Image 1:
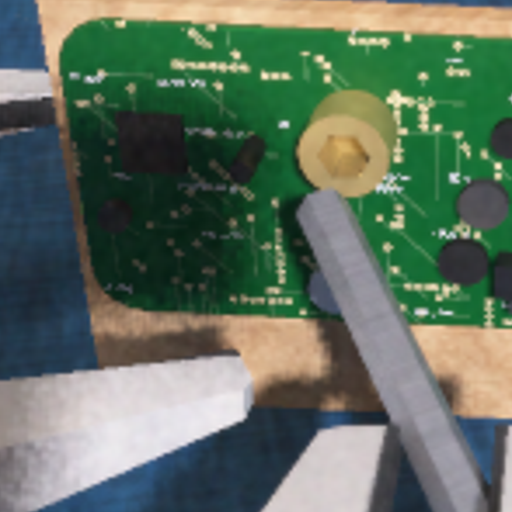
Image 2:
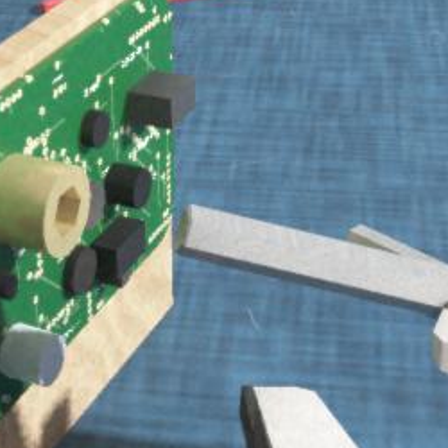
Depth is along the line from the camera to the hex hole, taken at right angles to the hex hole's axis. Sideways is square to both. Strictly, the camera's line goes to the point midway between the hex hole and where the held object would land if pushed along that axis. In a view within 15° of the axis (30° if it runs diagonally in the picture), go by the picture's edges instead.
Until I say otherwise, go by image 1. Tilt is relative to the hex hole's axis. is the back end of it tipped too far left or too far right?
right

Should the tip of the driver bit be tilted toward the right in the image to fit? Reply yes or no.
yes

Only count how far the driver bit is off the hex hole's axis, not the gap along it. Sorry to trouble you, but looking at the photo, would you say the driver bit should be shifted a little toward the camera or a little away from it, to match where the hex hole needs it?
away

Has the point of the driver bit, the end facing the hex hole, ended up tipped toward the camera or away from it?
Toward the camera
